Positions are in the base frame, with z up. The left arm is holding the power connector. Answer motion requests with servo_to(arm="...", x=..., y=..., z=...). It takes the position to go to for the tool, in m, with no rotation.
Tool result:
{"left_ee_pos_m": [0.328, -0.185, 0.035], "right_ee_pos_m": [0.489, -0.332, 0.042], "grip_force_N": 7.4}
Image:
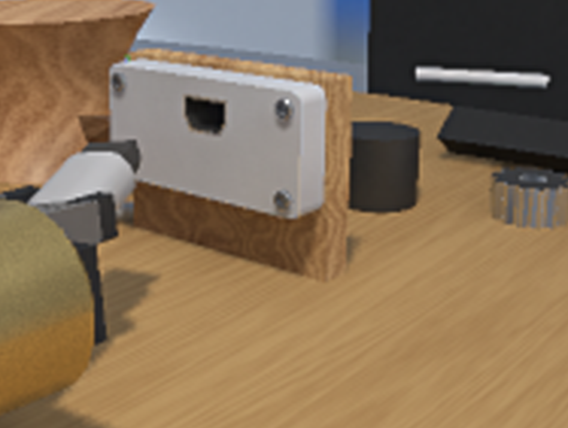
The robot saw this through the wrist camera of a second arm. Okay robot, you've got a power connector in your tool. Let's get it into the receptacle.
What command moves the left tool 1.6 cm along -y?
servo_to(arm="left", x=0.328, y=-0.201, z=0.035)
